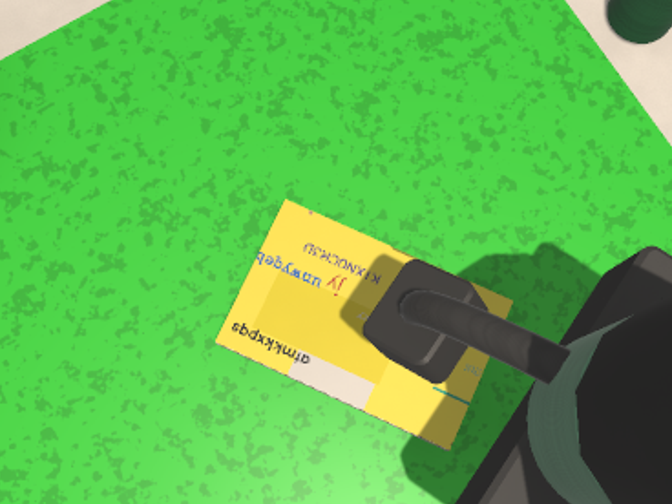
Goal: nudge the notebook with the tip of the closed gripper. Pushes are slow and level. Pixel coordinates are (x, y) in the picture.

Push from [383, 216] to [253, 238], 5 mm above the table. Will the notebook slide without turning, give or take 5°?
No.
